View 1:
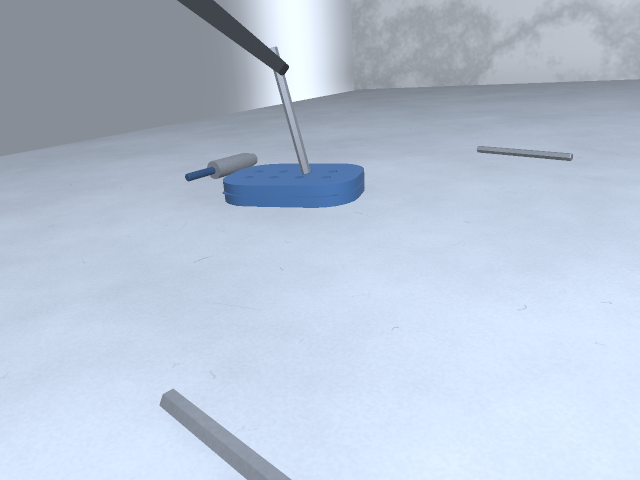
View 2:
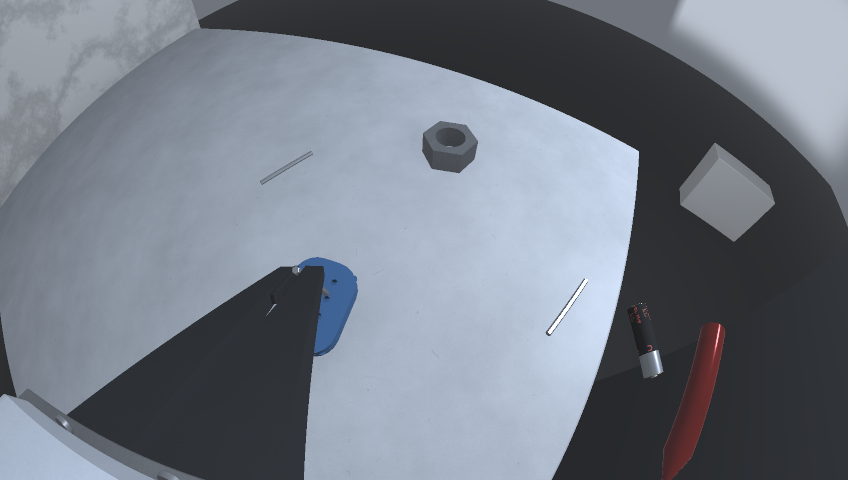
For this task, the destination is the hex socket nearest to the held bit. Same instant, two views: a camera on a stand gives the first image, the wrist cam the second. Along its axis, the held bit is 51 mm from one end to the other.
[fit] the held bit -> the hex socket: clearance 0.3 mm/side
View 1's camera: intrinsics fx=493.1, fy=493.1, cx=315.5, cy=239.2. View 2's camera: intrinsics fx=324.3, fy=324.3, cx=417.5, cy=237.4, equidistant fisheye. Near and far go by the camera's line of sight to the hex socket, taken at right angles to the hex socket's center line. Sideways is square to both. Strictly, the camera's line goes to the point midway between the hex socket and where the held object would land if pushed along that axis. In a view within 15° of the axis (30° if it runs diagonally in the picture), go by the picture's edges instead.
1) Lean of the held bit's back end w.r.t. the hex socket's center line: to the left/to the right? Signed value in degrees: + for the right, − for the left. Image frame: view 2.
-8

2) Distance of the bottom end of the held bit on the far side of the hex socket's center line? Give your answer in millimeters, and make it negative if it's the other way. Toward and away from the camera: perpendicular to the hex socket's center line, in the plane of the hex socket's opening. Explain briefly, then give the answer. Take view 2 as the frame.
View 2: tip at (326, 293), hex socket at (326, 299)
View 1: tip at (306, 173), hex socket at (299, 177)
Let g be the gap along the axis, d the offset away from view 2's camera, and s the offset to the right in view 2
s ≈ 1.9 mm
In view 2 it looks 2.9 mm out along the axis: 0.43 g + 0.9 d - 0.01 s = 2.9
In view 1 it looks 1.4 mm out along the axis: 0.98 g + 0.12 d - 0.18 s = 1.4
Solving: g = 1.5 mm, d = 2.5 mm
Final answer: 2.5

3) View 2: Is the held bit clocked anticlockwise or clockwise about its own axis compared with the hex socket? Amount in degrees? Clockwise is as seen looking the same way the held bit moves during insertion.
Unclear from this view: somewhere between 4 deg anticlockwise and 40 deg anticlockwise. I'd look again from closer, or from another side.

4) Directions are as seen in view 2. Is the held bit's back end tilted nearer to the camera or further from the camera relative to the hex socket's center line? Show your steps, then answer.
Tip at (326, 293)
50 mm back along its center line: (296, 270)
If it were straight, that would be at (302, 251)
The difference has a component of 12.5 px nearer to the camera
At about 1.82 px/mm, that's 12.5 / 1.82 = 6.9 mm
Its back end leans asin(6.9 / 50) = 8° that way, so its tip points further from the camera
Final answer: Nearer

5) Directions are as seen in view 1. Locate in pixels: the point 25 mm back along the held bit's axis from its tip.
(290, 114)

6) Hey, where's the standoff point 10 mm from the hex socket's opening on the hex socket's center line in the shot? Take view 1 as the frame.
(297, 153)

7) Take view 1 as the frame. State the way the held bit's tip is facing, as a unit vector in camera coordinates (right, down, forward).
[0.26, 0.92, 0.30]

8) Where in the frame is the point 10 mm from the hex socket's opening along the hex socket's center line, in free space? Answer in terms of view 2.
(322, 292)

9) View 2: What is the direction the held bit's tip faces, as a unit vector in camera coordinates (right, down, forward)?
[0.01, 0.36, 0.93]

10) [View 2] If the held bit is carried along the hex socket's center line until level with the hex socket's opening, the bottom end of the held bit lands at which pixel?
(326, 294)

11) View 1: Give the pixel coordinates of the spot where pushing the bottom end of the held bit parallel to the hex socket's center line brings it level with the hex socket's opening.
(306, 176)
